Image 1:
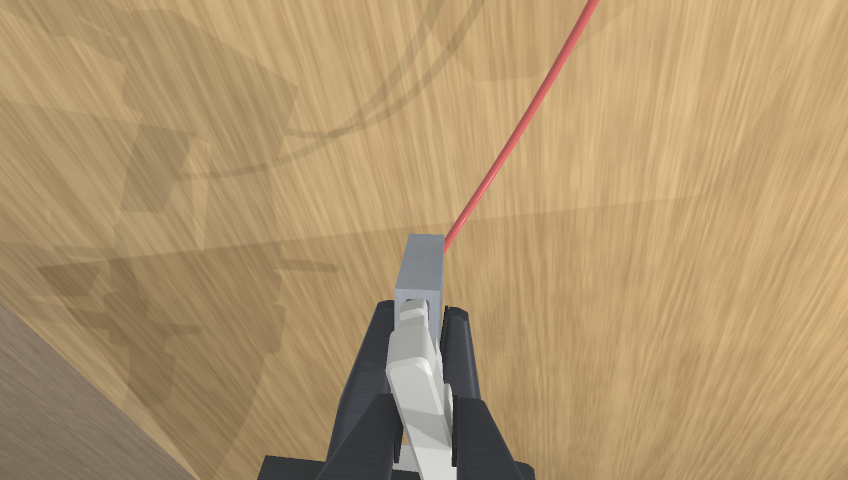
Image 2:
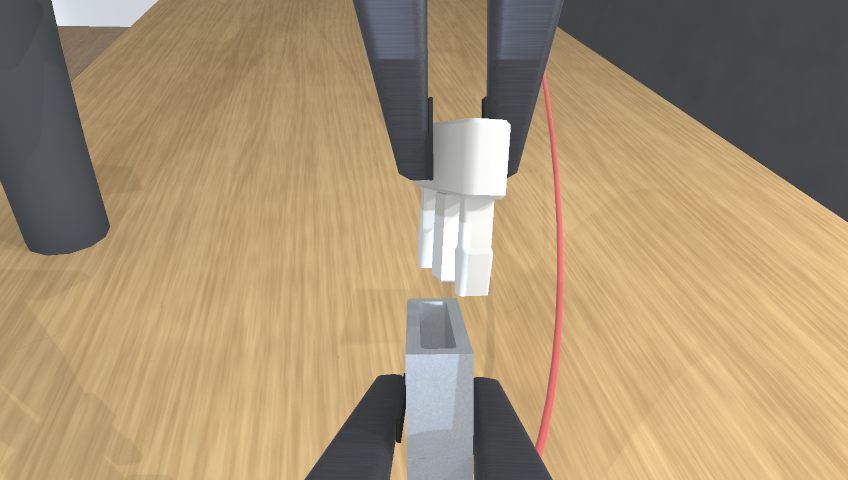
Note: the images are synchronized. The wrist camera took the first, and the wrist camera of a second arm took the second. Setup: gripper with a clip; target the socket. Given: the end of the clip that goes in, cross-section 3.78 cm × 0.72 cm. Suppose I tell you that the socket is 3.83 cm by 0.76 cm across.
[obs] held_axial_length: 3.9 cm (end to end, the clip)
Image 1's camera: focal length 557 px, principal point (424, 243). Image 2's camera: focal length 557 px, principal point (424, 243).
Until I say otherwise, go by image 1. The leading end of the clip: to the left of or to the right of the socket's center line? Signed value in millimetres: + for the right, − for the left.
3.3

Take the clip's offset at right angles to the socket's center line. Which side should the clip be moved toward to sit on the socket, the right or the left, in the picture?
left

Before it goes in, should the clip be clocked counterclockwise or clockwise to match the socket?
clockwise

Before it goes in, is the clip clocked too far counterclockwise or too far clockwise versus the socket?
counterclockwise

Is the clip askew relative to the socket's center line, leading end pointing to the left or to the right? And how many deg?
Left, 3°

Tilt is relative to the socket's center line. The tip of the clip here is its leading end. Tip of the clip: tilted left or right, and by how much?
Left by 3°

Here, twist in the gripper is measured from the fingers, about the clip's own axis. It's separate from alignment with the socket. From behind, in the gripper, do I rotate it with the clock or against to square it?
with

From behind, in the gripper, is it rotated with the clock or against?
against

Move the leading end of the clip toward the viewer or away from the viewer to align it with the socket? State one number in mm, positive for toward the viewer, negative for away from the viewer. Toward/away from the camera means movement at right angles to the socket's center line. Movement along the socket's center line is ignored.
-7.3

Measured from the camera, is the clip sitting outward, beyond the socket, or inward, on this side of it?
Inward
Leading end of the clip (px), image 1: (427, 349)
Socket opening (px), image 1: (416, 352)
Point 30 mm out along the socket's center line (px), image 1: (408, 410)
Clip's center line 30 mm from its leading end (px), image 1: (427, 411)
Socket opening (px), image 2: (435, 321)
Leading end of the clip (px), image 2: (449, 278)
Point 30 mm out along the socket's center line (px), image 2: (434, 199)
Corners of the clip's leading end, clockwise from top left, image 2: (417, 265), (441, 265), (488, 295), (459, 296)
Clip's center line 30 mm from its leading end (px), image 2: (456, 160)
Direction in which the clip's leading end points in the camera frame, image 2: [-0.05, 0.99, 0.16]
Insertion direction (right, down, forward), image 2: [0.01, 0.99, 0.16]
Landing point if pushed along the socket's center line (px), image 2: (449, 313)
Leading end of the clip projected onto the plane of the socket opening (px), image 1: (429, 334)
